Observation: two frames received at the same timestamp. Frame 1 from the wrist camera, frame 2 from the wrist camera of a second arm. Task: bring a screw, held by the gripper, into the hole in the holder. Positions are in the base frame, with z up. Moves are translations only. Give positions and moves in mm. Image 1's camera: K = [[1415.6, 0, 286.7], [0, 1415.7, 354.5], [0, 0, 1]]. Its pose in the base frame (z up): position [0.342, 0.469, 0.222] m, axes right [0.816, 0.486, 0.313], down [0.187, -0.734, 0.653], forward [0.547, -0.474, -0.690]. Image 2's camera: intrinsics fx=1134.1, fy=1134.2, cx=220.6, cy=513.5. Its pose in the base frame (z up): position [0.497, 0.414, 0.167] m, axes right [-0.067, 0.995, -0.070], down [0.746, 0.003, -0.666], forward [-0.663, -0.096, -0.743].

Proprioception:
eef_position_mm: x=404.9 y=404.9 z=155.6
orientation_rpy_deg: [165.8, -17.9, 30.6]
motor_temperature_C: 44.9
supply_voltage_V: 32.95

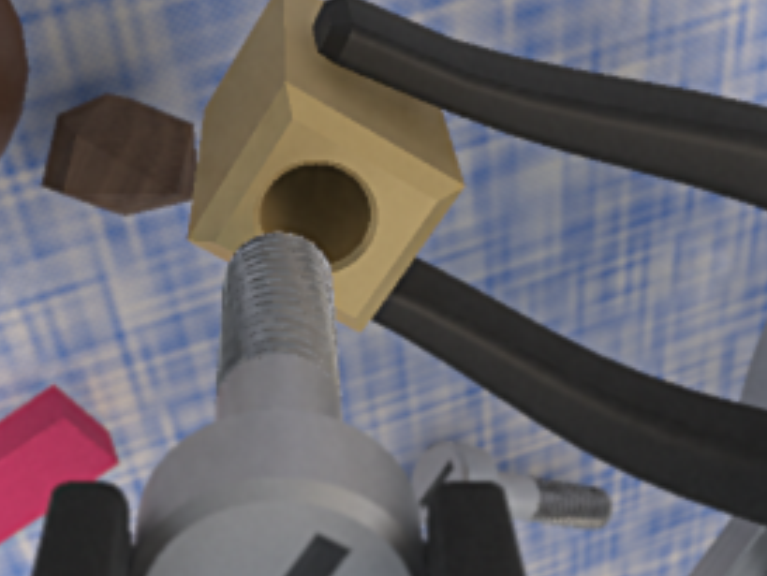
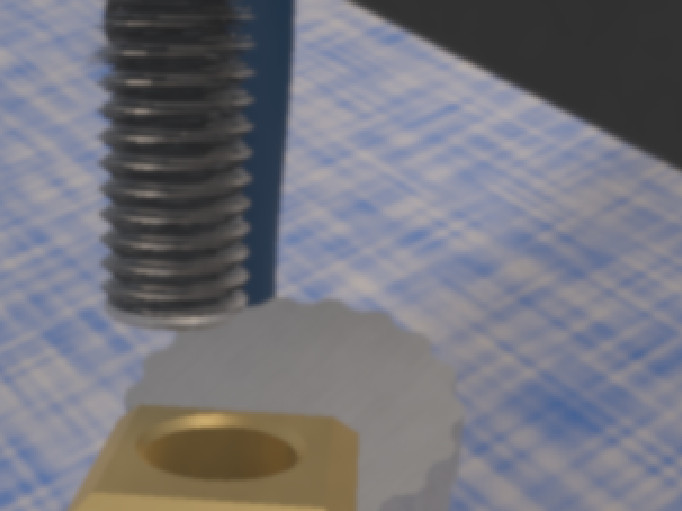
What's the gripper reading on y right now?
404.9 mm
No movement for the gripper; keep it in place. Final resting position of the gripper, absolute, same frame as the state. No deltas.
x=404.9 y=404.9 z=155.6
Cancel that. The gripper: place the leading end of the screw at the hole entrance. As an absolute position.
x=411.3 y=408.6 z=146.6
